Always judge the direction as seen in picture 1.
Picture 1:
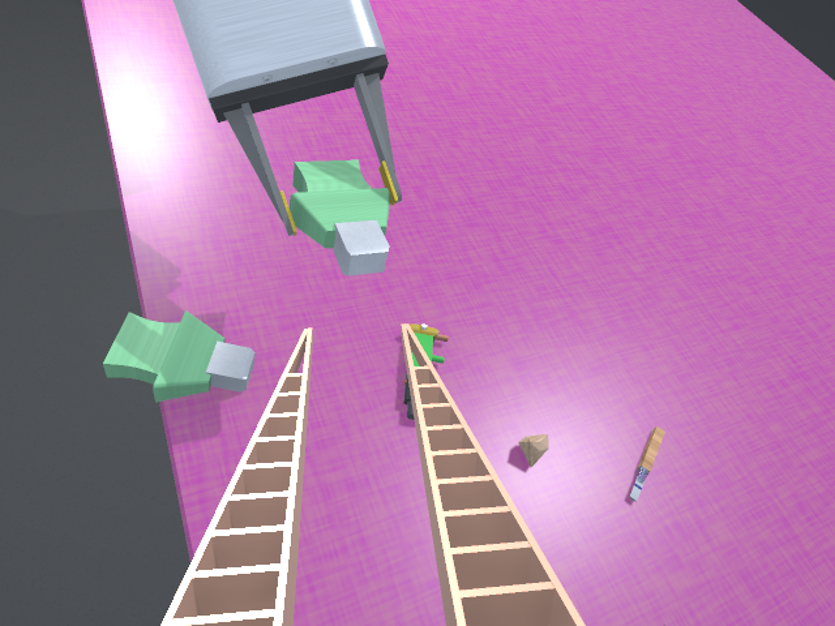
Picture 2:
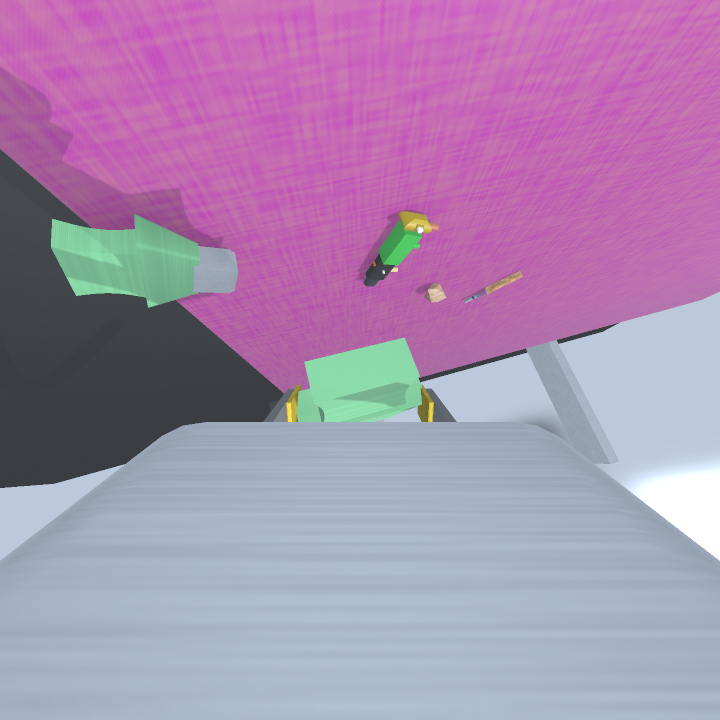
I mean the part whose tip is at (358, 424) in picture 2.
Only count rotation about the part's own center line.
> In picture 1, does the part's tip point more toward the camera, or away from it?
toward

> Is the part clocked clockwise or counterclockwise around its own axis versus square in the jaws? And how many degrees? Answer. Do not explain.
clockwise, 16 degrees
